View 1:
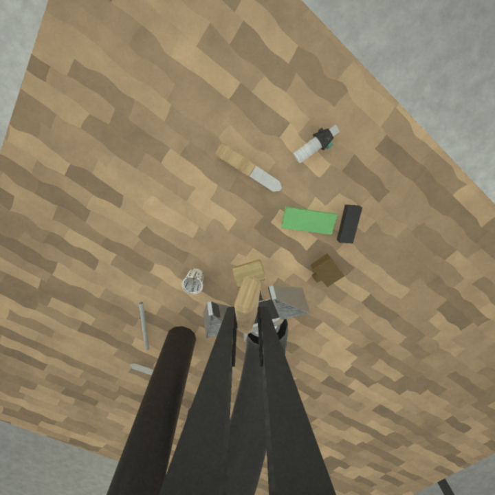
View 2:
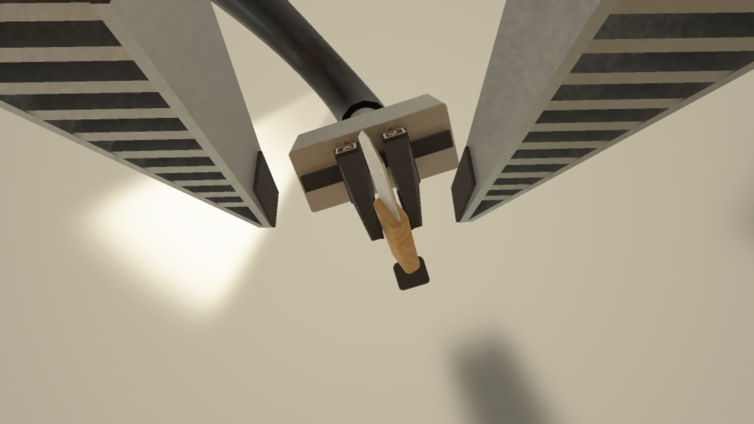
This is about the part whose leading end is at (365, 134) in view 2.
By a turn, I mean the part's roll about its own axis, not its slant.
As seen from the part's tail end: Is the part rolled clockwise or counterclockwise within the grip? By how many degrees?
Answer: 18° clockwise

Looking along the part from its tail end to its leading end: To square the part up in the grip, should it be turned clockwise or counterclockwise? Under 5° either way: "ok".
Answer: counterclockwise

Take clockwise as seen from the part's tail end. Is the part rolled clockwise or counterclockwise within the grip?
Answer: clockwise
